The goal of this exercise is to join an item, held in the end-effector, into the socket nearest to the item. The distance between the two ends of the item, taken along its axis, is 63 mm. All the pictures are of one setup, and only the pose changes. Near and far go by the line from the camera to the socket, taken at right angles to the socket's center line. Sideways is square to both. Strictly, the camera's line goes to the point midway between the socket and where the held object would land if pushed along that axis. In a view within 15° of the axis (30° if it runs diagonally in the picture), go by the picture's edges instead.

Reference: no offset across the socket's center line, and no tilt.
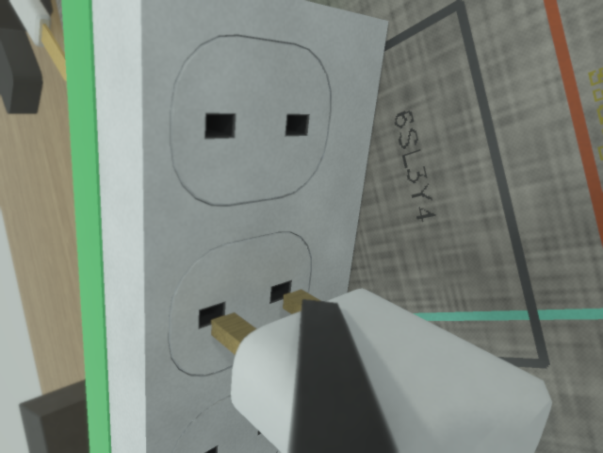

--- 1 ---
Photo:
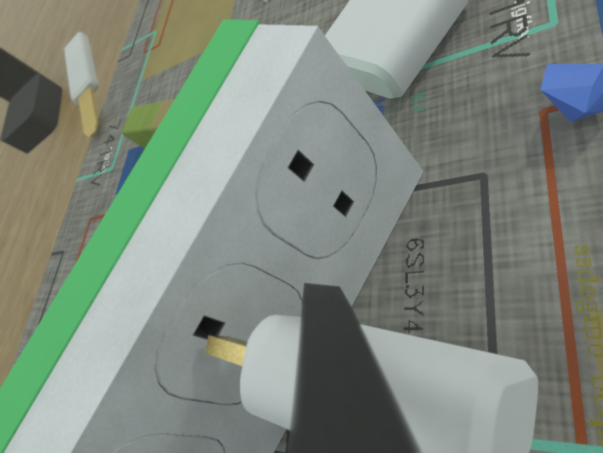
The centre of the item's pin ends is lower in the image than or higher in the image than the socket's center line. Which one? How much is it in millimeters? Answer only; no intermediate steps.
0.0 mm

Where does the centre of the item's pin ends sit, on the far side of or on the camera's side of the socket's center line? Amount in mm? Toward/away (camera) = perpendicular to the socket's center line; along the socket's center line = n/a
0.2 mm to the far side

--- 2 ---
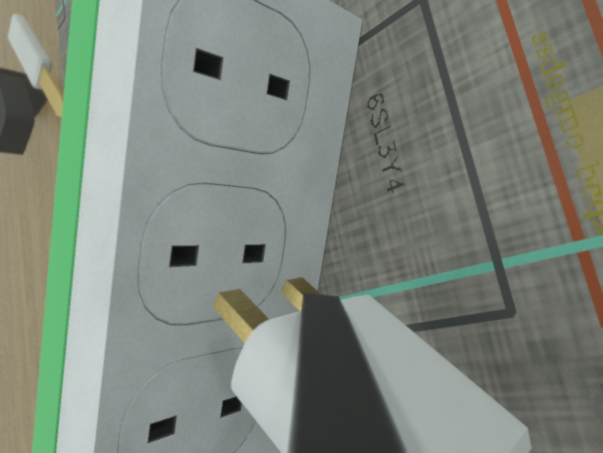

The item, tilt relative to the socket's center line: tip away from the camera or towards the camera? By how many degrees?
12° towards

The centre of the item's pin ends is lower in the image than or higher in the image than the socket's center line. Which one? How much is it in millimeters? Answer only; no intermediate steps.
4.1 mm lower

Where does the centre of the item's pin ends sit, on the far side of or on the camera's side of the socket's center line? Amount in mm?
4.8 mm to the far side

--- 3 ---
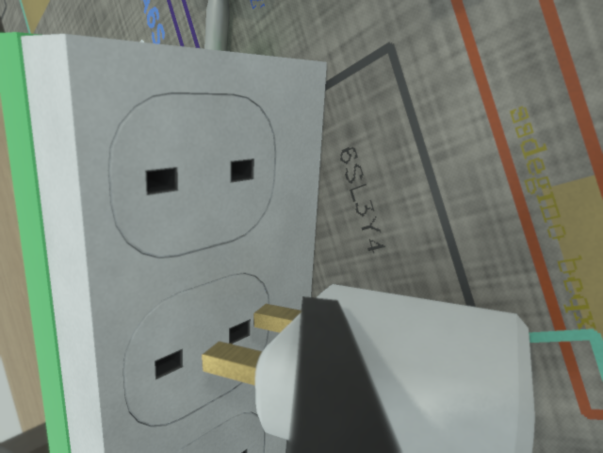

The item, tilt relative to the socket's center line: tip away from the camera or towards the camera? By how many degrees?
10° towards

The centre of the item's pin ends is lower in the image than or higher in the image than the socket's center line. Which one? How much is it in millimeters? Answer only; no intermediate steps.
6.5 mm higher

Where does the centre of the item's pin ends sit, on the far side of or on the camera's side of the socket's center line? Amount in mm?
5.1 mm to the camera's side

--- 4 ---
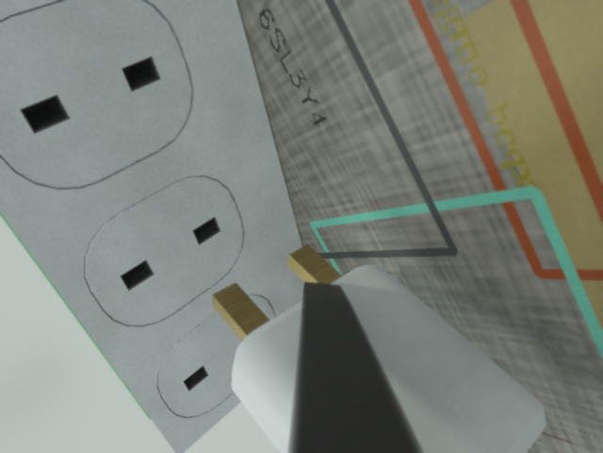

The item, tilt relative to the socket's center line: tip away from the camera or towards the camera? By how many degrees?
15° towards

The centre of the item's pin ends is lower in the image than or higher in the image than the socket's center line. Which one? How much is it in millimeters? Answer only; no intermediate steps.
9.0 mm higher

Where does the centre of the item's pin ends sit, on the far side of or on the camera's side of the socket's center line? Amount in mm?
4.4 mm to the far side

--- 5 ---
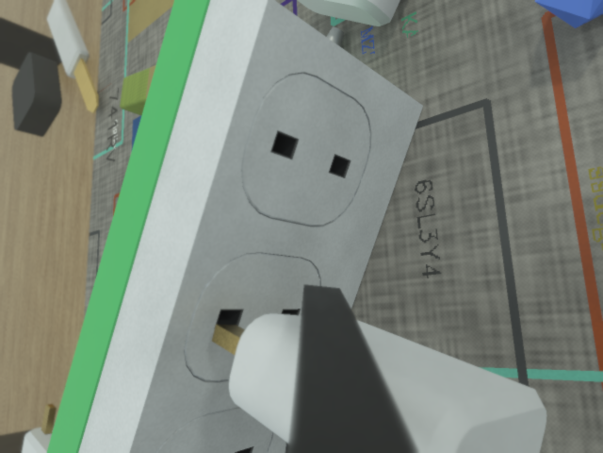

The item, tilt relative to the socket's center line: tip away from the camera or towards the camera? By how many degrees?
7° away

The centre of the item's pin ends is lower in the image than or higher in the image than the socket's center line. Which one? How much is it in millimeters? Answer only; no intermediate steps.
3.6 mm lower

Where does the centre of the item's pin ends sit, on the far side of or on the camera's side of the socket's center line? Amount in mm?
2.3 mm to the camera's side

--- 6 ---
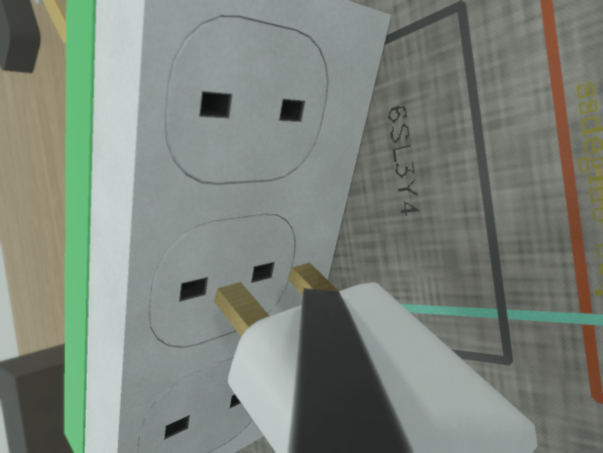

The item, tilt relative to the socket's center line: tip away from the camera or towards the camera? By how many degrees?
7° towards

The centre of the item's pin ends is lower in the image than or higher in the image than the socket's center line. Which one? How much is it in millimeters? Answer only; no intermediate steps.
5.4 mm higher

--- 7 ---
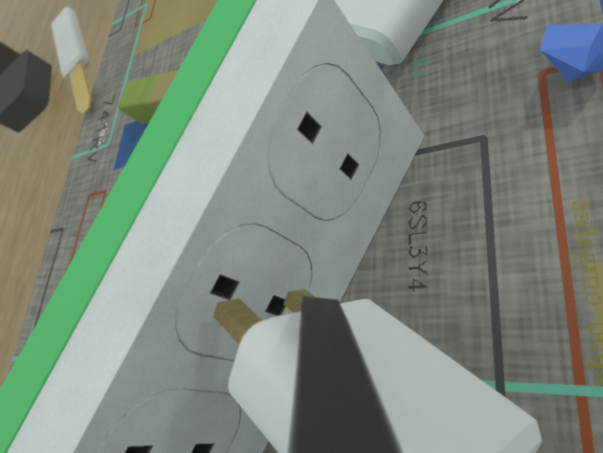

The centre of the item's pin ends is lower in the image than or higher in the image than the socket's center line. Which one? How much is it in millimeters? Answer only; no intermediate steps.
0.6 mm higher

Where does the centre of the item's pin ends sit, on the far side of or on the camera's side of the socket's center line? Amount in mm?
3.5 mm to the camera's side
